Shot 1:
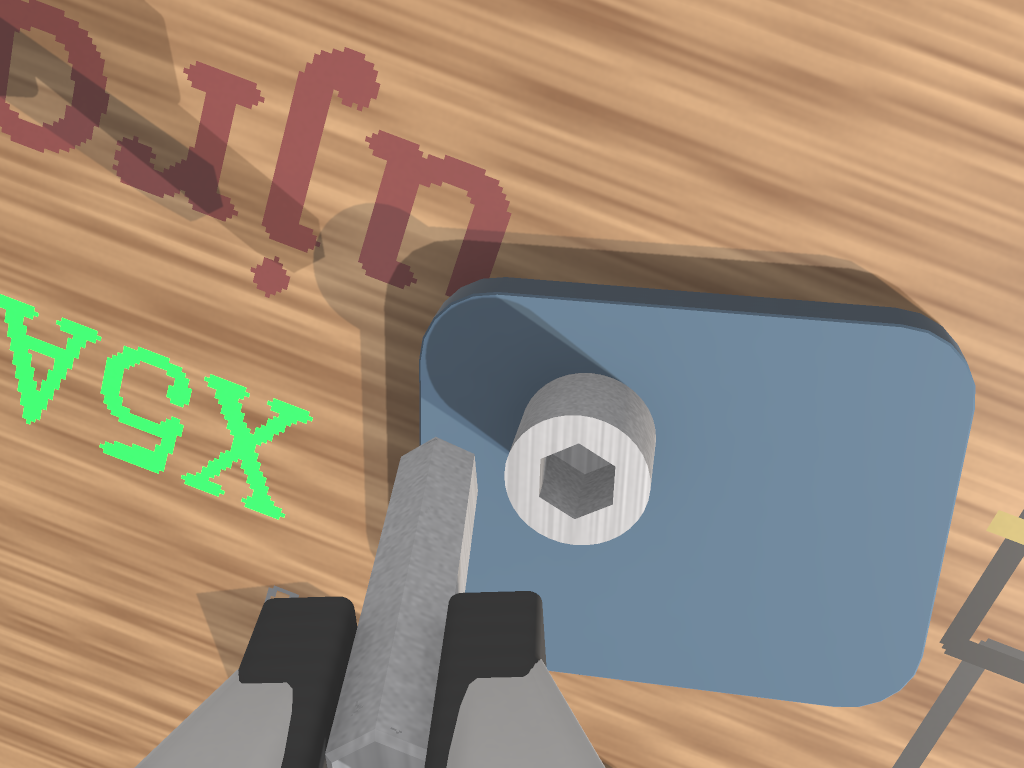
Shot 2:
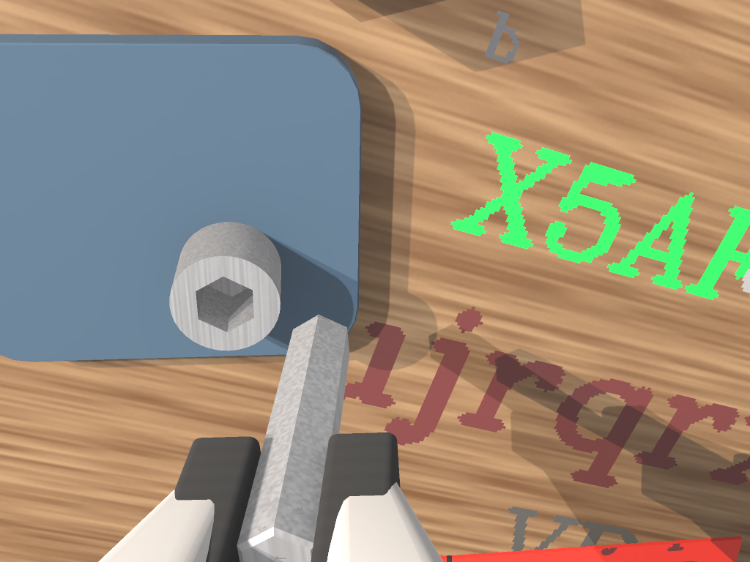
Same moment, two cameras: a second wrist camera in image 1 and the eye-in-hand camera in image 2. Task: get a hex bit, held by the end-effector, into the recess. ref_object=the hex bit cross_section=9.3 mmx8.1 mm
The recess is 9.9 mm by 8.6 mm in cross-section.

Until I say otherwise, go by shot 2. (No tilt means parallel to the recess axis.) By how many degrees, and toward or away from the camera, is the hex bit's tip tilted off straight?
2 degrees, away from the camera.

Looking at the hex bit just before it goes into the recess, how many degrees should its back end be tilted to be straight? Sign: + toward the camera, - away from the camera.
-2°

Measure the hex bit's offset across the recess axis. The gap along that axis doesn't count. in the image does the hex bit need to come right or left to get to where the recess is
left

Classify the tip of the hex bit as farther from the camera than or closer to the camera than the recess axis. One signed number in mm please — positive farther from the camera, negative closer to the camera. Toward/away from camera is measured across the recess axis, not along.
+1.9

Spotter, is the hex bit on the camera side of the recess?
No

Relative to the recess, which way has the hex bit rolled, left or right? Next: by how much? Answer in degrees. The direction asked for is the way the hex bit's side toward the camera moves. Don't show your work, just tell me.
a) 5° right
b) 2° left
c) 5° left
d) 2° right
c

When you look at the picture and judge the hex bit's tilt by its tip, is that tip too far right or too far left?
The tip is too far right.

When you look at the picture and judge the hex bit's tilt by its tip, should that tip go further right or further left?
The tip should go further left.
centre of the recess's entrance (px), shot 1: (576, 481)
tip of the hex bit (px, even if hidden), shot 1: (440, 471)
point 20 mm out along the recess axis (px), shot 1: (553, 577)
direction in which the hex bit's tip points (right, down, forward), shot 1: [0.04, -0.44, 0.90]
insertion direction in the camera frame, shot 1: [0.16, -0.40, 0.90]
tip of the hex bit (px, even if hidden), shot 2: (321, 340)
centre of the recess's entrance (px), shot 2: (225, 304)
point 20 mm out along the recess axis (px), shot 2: (214, 380)
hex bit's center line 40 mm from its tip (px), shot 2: (285, 527)
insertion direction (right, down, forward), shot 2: [-0.08, -0.48, 0.87]
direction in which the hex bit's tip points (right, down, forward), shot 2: [0.04, -0.44, 0.90]
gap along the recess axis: 6.1 mm
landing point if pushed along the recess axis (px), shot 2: (320, 318)
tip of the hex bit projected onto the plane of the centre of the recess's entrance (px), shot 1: (451, 446)

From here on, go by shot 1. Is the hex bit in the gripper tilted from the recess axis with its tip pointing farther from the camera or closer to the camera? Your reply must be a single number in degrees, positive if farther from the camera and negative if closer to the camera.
0

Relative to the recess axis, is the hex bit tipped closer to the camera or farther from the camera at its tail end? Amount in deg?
0°
